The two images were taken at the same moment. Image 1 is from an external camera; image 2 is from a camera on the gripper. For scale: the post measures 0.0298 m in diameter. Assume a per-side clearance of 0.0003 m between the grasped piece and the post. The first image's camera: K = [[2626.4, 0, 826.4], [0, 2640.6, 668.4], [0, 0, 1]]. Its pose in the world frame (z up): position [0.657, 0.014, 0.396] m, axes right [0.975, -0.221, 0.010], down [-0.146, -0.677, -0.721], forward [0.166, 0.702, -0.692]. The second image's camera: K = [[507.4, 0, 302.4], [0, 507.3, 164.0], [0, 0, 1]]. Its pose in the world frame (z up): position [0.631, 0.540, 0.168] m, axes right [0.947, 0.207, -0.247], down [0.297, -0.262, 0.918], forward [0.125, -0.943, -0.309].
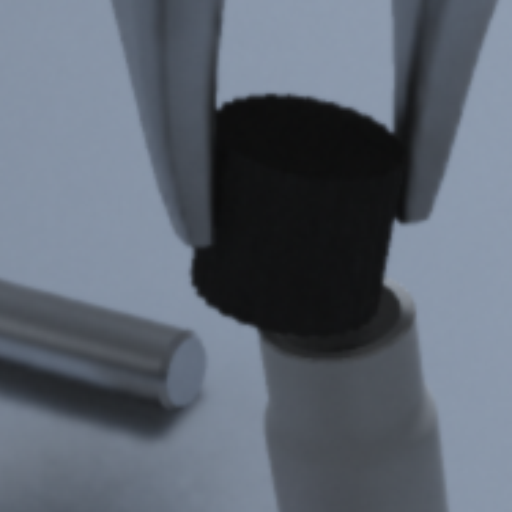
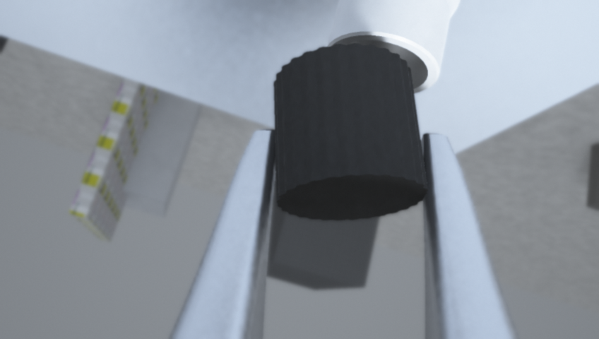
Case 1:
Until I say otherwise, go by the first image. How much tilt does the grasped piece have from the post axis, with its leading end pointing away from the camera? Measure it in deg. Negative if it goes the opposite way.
-6.7

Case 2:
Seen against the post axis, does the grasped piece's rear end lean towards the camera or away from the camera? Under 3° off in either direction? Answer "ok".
away

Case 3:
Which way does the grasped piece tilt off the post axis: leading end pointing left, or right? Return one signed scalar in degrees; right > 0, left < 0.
-15.7

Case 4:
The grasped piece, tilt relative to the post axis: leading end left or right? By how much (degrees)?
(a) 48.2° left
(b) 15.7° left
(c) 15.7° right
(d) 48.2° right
b

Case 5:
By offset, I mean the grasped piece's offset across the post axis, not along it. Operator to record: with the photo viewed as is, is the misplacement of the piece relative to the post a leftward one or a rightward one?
Leftward

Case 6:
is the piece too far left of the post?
yes

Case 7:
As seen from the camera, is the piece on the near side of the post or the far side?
near

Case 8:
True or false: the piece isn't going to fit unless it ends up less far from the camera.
False
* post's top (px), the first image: (335, 313)
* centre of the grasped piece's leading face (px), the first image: (285, 290)
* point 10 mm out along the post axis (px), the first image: (329, 268)
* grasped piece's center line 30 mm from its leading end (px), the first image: (308, 141)
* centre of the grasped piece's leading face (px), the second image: (341, 83)
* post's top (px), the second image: (380, 68)
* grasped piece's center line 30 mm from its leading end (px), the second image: (351, 196)
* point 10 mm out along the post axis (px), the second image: (372, 102)
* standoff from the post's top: 0.007 m
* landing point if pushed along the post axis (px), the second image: (348, 59)
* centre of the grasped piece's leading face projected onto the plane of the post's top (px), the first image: (290, 321)

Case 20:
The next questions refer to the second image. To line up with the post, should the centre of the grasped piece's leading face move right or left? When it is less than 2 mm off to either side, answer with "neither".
right

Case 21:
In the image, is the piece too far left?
Yes

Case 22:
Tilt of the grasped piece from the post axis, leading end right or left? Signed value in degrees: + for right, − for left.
-16.7

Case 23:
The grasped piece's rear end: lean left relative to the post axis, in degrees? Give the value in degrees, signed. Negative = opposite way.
-16.7
